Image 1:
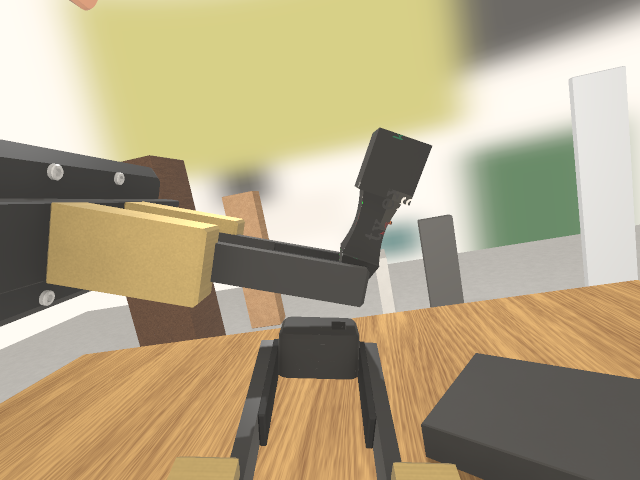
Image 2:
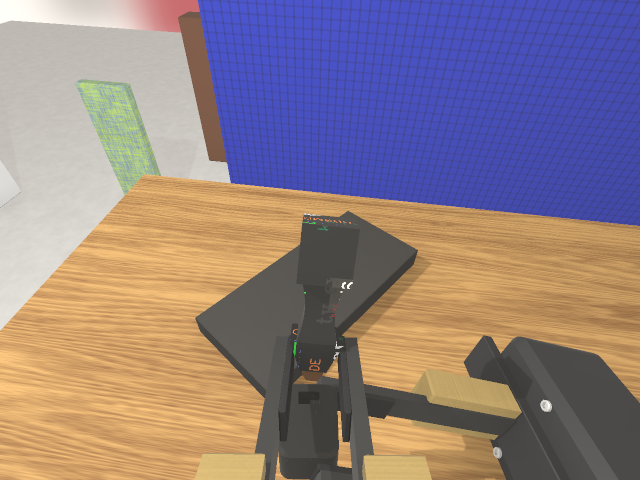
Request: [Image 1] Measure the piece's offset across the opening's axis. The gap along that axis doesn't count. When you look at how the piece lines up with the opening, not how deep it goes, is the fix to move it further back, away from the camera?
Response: Yes
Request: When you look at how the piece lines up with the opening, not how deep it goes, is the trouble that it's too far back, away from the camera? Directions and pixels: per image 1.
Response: No
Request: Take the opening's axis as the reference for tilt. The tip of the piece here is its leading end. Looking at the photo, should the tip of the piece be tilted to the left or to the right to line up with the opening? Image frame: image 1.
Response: To the right.
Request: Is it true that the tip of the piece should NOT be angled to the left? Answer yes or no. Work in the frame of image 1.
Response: yes
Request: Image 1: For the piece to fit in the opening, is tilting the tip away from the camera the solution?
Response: No
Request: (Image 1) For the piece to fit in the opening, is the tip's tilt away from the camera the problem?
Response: Yes
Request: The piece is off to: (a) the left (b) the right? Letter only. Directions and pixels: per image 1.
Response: b
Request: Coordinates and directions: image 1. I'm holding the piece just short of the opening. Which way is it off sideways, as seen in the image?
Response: Right.
